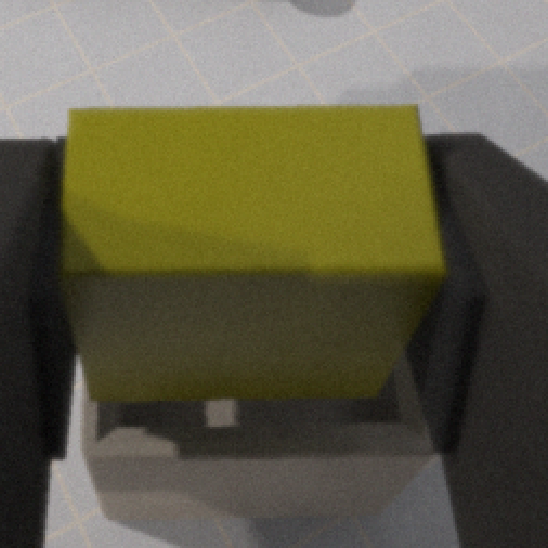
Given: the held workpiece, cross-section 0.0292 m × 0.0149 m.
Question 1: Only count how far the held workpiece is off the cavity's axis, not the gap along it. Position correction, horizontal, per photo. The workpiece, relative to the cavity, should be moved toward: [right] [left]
Right

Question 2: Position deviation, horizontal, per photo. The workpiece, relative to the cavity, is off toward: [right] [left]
Left

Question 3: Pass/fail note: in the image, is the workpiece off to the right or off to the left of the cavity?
Off to the left
